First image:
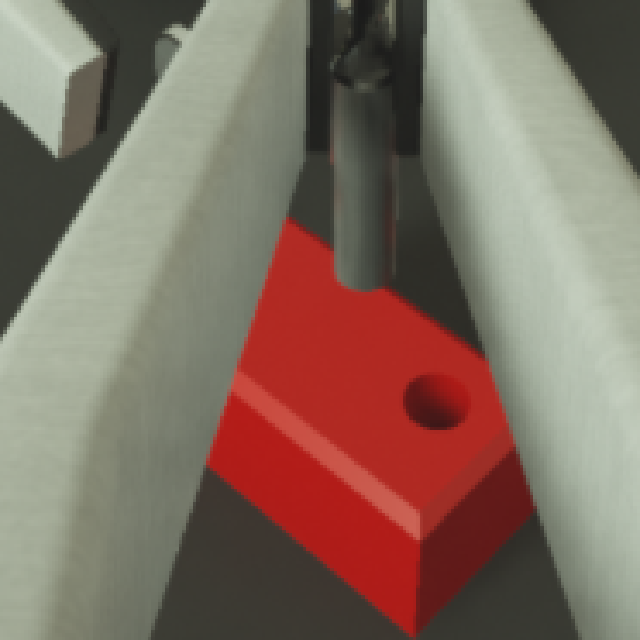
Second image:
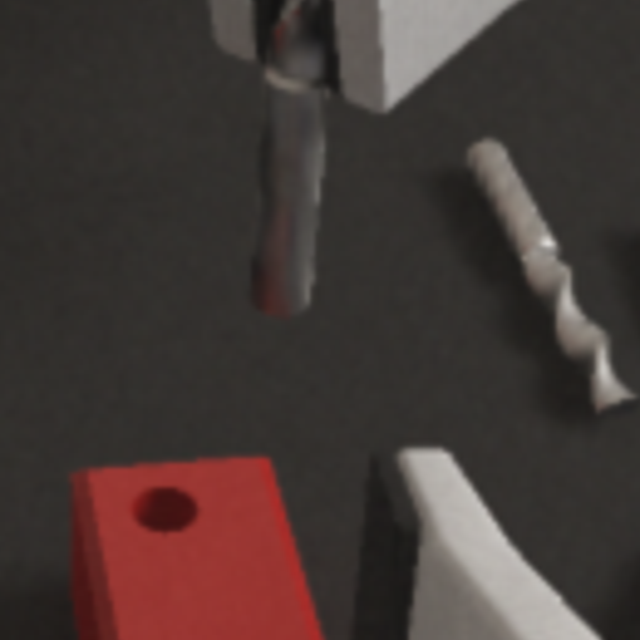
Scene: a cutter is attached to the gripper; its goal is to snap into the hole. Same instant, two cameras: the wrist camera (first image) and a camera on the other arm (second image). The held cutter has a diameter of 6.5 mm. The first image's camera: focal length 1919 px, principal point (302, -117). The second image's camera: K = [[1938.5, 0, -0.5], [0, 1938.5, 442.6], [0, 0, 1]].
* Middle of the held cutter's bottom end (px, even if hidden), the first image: (364, 272)
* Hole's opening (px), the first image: (436, 401)
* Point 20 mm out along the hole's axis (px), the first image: (444, 293)
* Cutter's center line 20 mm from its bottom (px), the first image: (365, 135)
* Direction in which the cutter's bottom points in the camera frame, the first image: [0.02, 0.80, 0.60]
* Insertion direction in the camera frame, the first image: [0.00, 0.78, 0.63]
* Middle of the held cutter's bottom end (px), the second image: (279, 302)
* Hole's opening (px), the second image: (164, 509)
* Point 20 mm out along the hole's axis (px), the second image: (170, 380)
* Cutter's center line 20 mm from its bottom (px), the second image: (291, 149)
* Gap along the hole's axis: 32 mm
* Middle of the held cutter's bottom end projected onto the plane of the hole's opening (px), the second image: (259, 514)
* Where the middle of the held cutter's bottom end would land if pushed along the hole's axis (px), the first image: (360, 449)
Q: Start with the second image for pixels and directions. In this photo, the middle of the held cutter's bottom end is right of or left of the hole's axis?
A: Right
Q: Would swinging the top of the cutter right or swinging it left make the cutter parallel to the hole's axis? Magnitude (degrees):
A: 0.5° right
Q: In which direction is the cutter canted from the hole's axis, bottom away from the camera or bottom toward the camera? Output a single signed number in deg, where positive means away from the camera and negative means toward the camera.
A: 2.2
